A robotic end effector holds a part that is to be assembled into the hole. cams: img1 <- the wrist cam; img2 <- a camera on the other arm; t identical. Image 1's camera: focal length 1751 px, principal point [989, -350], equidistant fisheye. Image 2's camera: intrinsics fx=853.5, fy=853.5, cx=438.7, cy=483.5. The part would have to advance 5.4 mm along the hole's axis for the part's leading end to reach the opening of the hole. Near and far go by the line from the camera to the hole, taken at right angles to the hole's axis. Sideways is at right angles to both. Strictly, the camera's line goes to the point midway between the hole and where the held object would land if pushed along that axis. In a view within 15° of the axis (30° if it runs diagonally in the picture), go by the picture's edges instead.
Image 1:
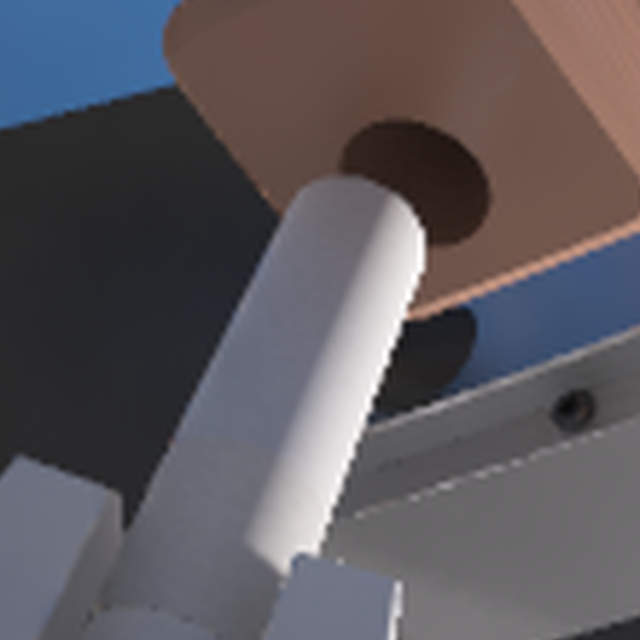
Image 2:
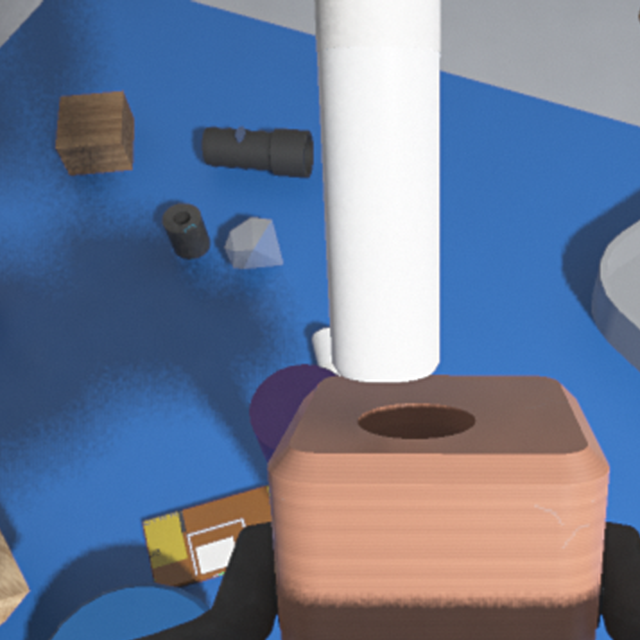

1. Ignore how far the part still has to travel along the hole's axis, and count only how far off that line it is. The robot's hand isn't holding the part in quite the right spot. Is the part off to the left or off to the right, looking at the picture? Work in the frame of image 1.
It's off to the left.
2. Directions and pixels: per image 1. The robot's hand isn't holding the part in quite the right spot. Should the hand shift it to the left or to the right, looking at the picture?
It should shift it to the right.
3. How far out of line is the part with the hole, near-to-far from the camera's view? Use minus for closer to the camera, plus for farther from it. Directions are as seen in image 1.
+2.2 mm
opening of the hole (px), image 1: [414, 185]
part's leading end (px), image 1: [359, 229]
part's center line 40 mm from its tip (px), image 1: [200, 600]
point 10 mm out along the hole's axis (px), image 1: [383, 259]
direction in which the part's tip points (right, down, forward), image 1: [-0.03, -0.32, 0.95]
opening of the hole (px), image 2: [416, 420]
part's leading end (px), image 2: [385, 369]
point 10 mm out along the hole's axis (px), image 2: [415, 328]
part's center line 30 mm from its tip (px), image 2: [378, 59]
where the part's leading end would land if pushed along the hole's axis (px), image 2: [386, 417]
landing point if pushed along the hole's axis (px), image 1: [376, 190]
